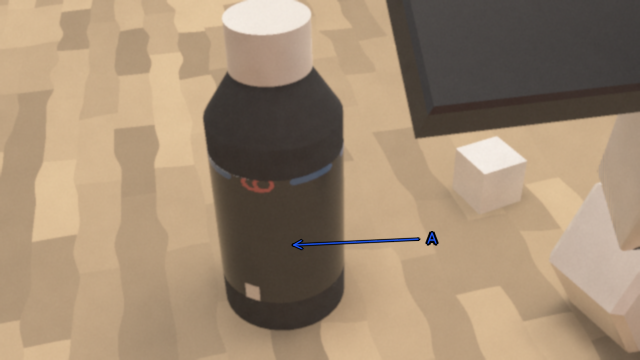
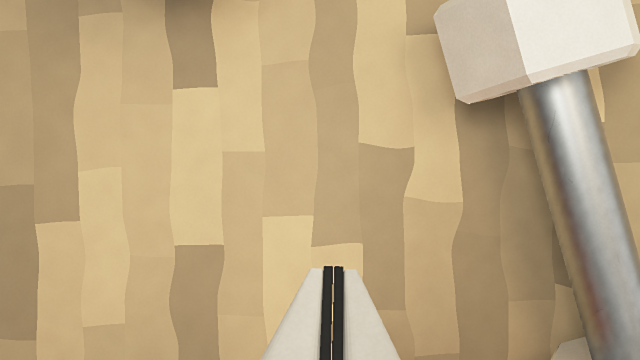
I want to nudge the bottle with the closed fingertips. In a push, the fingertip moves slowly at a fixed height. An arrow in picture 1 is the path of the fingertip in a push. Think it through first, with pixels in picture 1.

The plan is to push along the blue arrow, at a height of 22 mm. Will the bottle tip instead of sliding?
Center of mass: (278, 186)
Path: (418, 239) to (293, 244)
The push is 22 mm up, and the edge of the base is 24 mm past the center of mass.
Tipping takes table friction over about 1.1, and most tables have less.
Answer: No
